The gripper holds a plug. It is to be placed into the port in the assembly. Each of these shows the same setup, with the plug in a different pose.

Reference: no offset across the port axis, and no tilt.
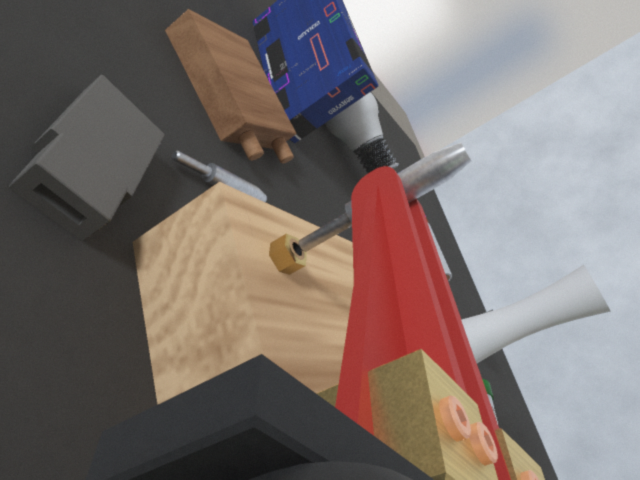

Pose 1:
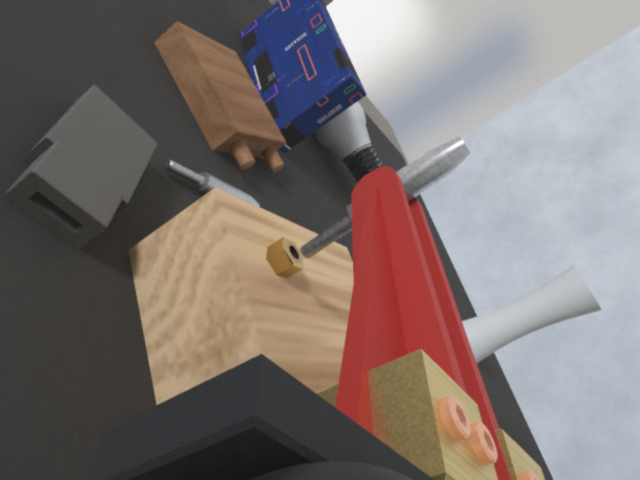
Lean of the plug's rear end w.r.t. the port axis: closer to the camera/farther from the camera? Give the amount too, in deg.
3 degrees farther
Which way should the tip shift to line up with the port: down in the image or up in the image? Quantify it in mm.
1.7 mm up
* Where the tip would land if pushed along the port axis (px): (293, 259)
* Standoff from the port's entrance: 3.6 mm

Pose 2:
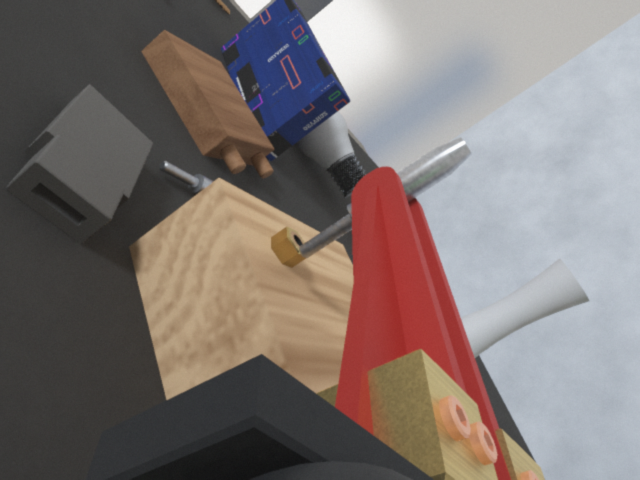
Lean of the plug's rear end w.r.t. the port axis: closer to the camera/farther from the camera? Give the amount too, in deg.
3 degrees farther
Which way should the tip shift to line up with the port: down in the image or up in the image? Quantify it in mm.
3.4 mm up
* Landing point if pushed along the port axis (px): (298, 255)
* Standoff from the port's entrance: 1.0 mm

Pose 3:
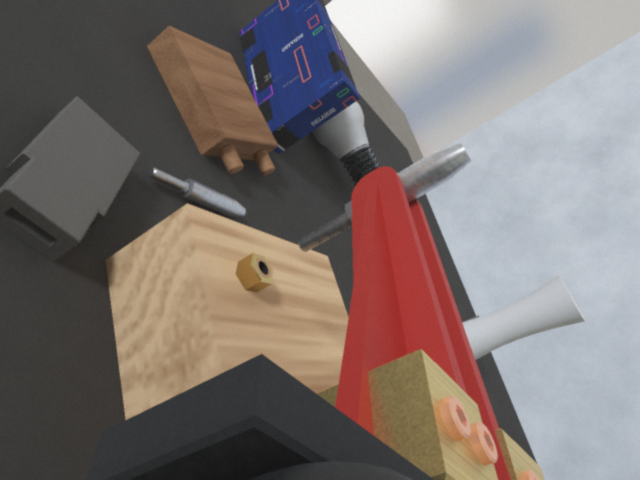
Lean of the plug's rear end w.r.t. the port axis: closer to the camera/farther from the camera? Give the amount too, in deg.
0 degrees
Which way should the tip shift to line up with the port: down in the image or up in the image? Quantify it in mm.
0.1 mm up
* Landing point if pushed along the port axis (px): (263, 268)
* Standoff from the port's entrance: 14.2 mm

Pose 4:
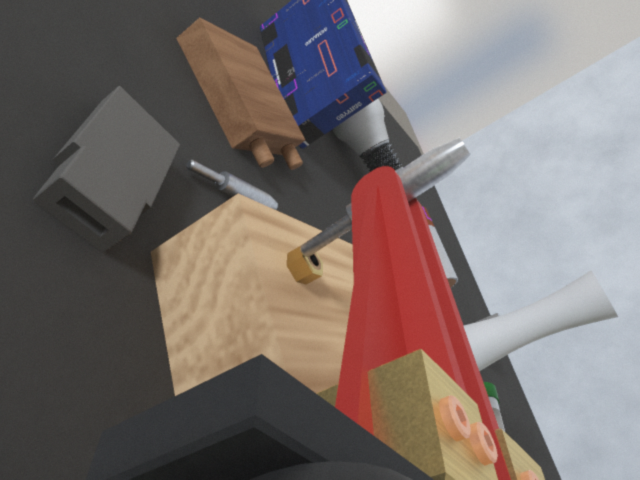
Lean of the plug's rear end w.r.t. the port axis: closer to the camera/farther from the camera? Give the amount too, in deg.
3 degrees farther
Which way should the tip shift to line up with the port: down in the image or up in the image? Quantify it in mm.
3.3 mm down
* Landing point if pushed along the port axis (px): (302, 252)
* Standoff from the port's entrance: 0.3 mm

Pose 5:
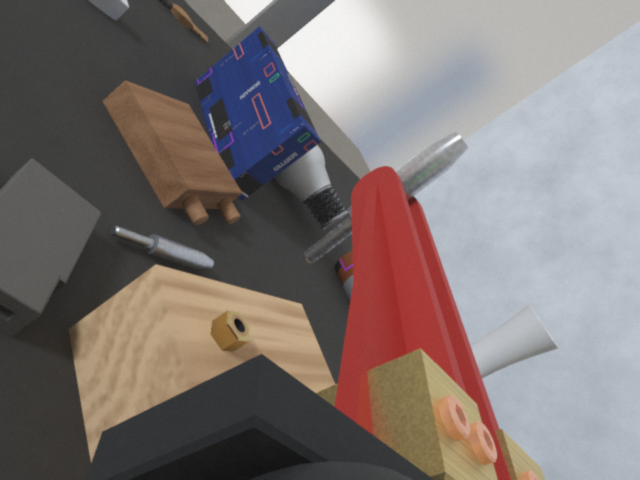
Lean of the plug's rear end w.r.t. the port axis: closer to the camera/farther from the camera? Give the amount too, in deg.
0 degrees
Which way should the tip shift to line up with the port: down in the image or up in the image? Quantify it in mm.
5.2 mm down
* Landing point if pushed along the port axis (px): (236, 305)
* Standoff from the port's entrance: 26.4 mm

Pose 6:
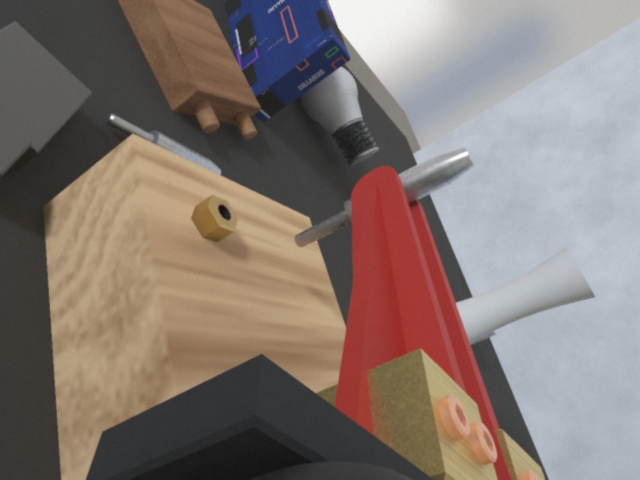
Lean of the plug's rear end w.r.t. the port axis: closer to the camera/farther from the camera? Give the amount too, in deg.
2 degrees farther
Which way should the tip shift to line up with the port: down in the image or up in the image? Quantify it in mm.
16.9 mm up
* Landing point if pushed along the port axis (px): (284, 249)
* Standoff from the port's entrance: 4.6 mm

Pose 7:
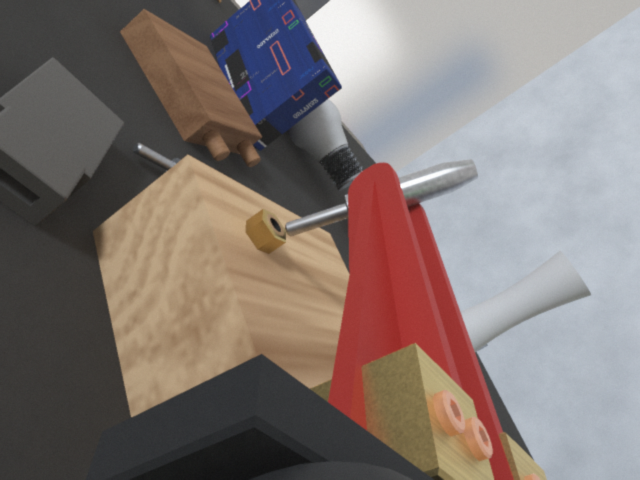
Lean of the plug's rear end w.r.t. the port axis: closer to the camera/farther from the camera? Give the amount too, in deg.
8 degrees farther
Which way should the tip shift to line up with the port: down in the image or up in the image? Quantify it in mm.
2.9 mm up
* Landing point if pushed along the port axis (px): (284, 231)
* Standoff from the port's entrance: 0.8 mm
